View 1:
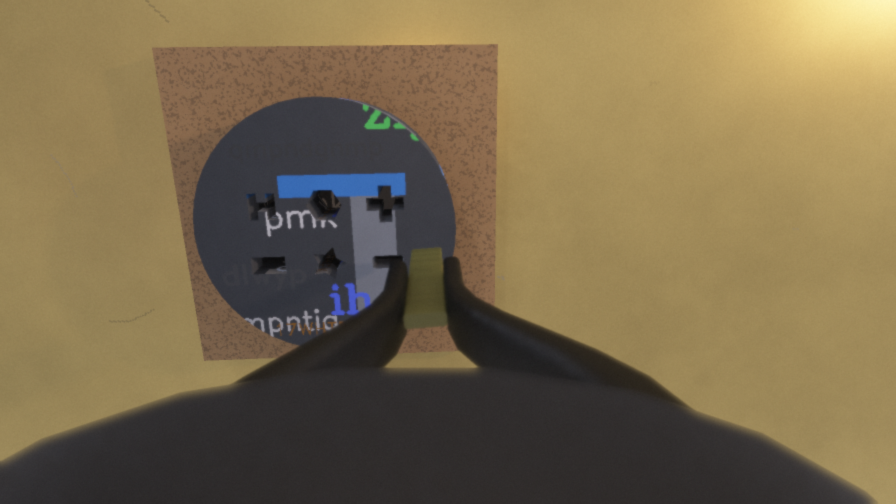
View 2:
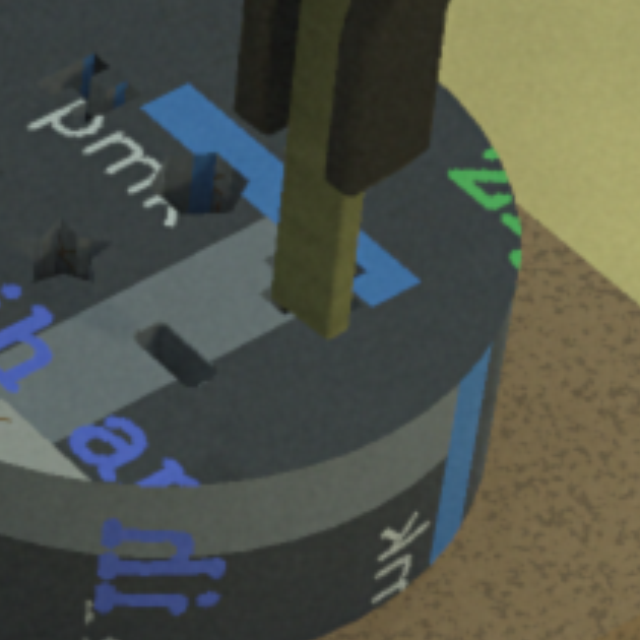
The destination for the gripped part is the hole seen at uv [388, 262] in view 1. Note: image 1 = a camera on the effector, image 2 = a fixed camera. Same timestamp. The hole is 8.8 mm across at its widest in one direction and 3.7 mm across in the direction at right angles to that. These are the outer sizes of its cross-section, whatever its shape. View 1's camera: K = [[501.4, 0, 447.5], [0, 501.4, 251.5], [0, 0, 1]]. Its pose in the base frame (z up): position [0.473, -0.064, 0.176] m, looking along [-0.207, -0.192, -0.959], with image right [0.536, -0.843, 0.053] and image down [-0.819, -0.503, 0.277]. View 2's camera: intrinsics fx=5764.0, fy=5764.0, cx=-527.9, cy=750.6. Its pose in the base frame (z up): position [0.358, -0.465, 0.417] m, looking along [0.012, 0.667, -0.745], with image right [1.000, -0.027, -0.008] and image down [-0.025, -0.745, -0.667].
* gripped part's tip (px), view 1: [426, 253]
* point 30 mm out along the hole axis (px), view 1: [379, 300]
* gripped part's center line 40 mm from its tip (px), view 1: [425, 315]
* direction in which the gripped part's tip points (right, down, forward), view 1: [-0.03, -0.29, 0.96]
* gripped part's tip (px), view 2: [309, 311]
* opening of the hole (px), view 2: [175, 354]
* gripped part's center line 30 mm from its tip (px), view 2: [336, 61]
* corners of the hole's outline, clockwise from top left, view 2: [130, 335], [160, 319], [220, 372], [189, 389]
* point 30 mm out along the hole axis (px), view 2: [202, 114]
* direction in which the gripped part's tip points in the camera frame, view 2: [0.03, 0.67, 0.74]
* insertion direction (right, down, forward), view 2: [0.01, 0.67, 0.74]
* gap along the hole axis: 11.3 mm
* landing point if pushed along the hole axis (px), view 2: [297, 398]
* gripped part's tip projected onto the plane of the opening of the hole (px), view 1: [426, 242]
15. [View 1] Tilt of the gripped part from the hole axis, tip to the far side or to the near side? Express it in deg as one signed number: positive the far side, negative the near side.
-0.7
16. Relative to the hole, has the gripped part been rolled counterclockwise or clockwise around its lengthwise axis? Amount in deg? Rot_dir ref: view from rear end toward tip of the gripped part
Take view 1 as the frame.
counterclockwise, 3.2 deg
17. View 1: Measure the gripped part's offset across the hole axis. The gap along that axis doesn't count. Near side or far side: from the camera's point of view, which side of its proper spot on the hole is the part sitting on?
Near side
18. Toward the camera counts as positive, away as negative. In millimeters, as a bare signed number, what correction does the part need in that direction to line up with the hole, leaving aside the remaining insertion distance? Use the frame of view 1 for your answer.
-6.8
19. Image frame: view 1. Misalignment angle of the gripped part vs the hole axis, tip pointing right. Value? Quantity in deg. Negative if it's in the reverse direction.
1.0
